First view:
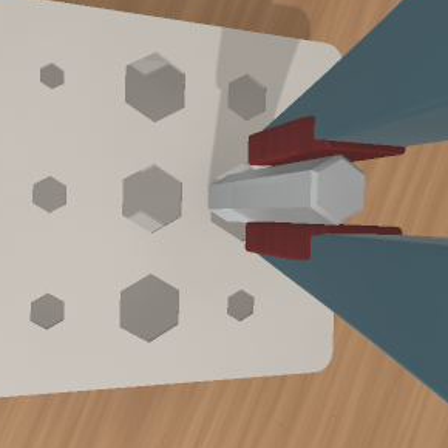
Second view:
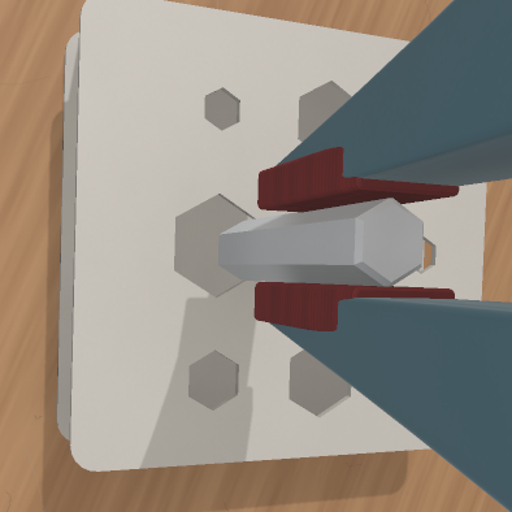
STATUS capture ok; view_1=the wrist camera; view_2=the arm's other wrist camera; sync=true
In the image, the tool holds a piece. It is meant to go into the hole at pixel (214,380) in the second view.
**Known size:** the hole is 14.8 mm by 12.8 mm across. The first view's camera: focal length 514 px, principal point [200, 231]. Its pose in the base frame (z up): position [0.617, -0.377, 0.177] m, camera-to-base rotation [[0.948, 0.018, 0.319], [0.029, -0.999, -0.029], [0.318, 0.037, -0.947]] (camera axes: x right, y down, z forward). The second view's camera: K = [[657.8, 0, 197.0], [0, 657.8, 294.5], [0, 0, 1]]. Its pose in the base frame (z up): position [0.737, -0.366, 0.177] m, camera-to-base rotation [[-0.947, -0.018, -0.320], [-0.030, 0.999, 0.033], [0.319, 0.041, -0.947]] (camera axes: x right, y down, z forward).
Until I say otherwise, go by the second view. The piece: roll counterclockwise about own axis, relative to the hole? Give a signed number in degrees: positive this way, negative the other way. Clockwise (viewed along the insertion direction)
0

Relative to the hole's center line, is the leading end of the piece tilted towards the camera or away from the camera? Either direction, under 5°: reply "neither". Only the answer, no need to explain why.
neither
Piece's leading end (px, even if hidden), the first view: [226, 198]
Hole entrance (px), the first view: [247, 97]
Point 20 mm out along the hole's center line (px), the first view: [276, 81]
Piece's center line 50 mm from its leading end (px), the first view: [310, 191]
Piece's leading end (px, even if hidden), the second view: [241, 250]
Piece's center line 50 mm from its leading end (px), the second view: [352, 244]
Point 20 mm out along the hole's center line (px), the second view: [246, 395]
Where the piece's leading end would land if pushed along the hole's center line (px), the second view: [240, 250]
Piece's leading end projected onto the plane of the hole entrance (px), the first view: [226, 198]
